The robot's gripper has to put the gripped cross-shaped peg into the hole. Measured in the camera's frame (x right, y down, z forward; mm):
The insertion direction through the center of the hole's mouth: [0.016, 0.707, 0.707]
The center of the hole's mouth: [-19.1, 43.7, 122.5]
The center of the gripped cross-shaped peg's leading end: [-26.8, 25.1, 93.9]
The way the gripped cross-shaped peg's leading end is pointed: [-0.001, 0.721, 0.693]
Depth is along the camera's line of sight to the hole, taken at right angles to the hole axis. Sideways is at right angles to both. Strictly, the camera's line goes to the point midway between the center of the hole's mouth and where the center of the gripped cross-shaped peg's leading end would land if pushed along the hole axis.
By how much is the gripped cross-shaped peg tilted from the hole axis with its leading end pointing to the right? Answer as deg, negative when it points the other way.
-1
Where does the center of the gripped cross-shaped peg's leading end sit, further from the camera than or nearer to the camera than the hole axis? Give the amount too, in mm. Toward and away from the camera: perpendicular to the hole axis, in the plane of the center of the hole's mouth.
Nearer, 3 mm
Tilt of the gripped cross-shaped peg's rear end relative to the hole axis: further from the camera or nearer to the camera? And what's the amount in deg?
Further, 1 degree
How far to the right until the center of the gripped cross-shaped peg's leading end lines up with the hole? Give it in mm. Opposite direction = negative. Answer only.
10
